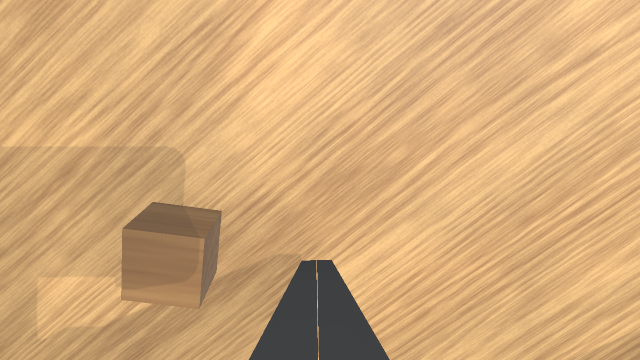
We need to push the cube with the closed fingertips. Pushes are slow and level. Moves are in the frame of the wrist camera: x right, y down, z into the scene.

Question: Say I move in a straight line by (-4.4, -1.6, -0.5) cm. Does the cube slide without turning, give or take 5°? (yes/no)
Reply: no
